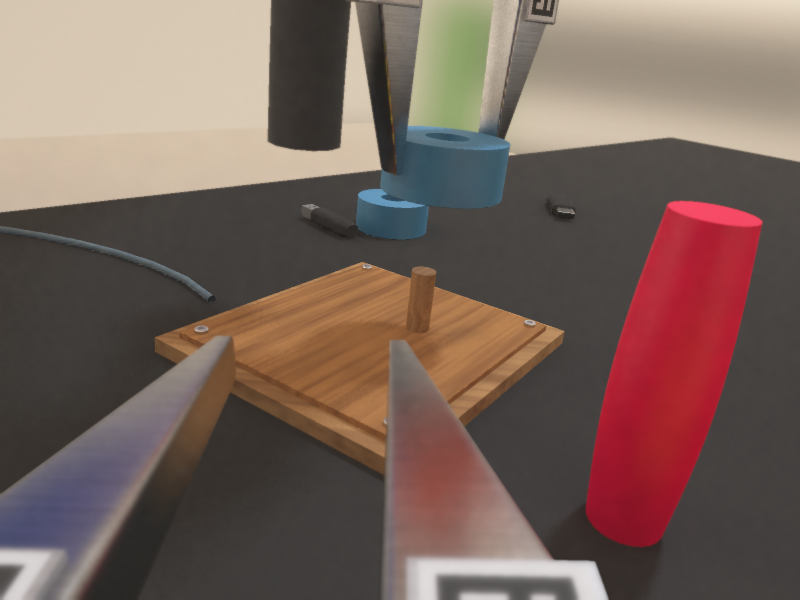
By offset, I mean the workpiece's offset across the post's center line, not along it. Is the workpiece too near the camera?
Yes
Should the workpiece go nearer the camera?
No
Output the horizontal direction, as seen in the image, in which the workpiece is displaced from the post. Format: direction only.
right
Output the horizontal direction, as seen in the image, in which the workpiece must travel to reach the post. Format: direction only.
left
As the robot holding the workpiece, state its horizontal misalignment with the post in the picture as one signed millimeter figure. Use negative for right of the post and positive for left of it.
-3 mm
